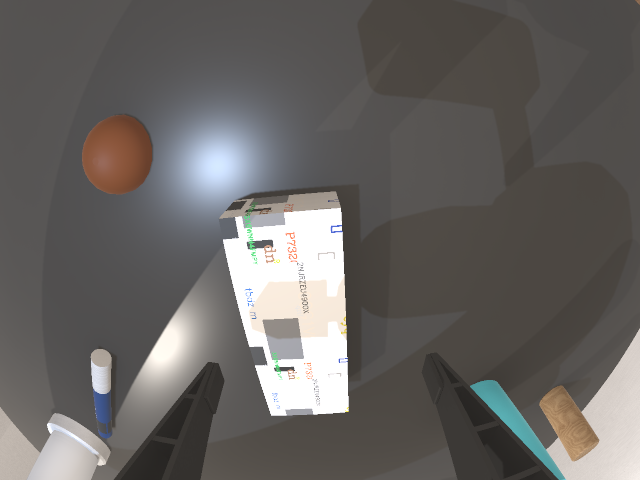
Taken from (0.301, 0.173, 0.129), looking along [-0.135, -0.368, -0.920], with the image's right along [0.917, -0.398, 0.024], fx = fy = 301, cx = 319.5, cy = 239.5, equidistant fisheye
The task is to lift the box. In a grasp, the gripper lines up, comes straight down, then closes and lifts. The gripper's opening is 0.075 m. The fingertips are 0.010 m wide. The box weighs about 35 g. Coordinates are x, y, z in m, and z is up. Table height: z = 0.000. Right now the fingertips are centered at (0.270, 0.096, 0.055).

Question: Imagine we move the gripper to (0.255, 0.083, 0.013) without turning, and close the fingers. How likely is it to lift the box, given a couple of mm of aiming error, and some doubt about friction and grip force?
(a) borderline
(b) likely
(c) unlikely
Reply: b

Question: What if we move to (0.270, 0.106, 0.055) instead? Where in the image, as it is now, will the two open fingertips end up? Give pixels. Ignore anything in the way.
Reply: (206, 354) and (418, 346)

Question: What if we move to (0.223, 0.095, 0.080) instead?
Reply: (123, 433) and (308, 456)

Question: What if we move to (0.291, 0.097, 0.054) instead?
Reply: (268, 353) and (473, 337)

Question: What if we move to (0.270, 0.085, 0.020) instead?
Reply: (251, 332) and (406, 325)
